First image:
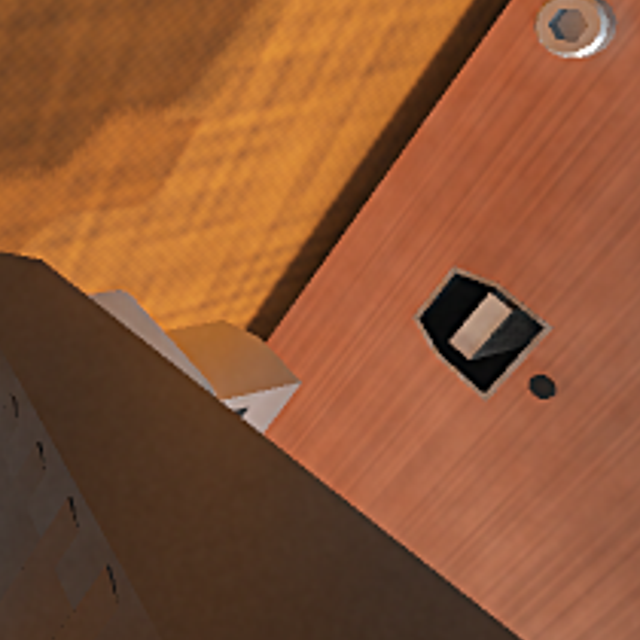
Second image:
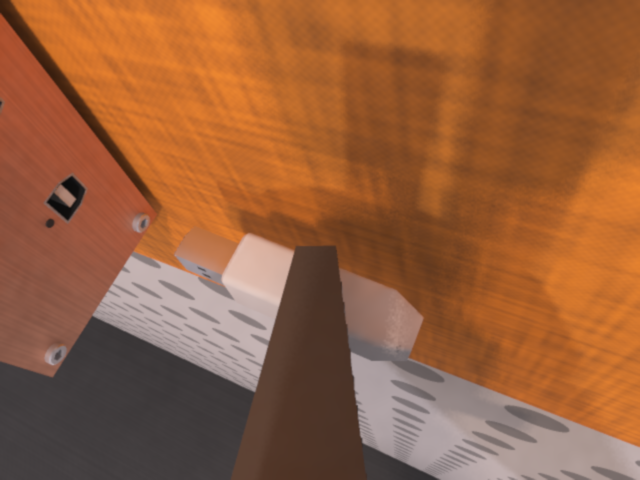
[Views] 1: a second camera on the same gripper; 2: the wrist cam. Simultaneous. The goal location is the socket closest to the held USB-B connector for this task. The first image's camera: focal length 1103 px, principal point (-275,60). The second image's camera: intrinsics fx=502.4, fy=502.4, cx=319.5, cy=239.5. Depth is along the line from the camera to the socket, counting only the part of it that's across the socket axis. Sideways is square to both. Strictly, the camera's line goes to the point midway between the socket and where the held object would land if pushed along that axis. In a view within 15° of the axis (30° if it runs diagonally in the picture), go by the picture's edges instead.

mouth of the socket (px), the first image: (474,327)
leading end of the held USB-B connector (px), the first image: (242,379)
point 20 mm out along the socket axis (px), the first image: (331,360)
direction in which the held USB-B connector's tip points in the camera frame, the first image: [0.89, -0.02, 0.45]
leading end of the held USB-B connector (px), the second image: (188,246)
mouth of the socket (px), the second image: (68,197)
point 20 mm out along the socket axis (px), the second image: (145,228)
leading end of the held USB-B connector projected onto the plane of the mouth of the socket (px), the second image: (68,196)
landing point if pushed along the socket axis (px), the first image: (473,326)
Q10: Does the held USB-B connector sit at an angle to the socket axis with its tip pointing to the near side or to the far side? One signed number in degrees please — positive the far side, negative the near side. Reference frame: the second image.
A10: -0.1
